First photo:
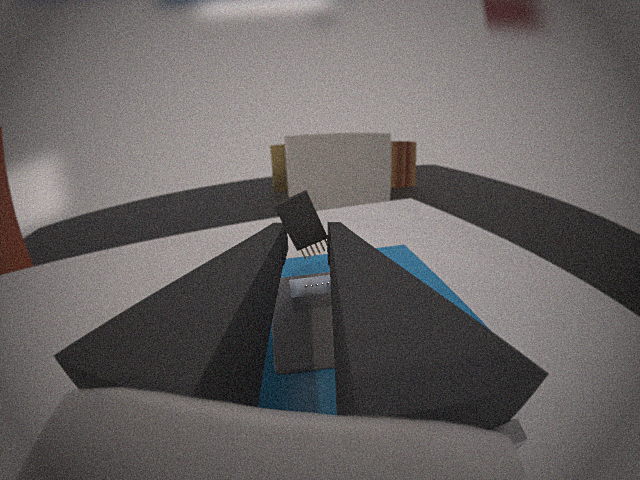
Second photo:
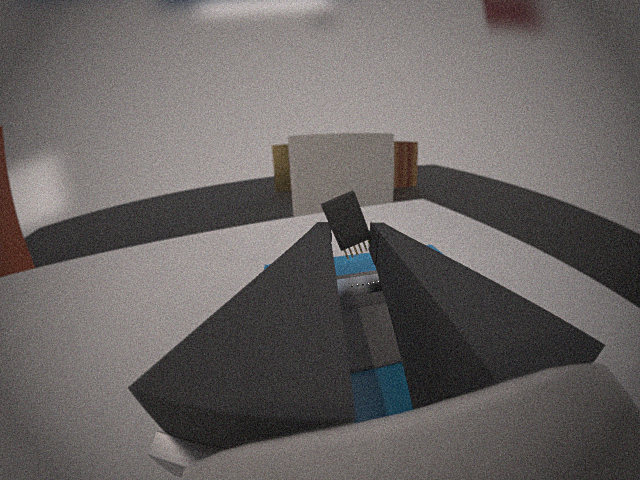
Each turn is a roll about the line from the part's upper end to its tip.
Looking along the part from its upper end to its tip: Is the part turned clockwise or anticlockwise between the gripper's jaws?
anticlockwise
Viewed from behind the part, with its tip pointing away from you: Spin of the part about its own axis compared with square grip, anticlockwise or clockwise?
anticlockwise
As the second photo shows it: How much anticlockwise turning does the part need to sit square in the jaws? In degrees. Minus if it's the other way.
-6.1
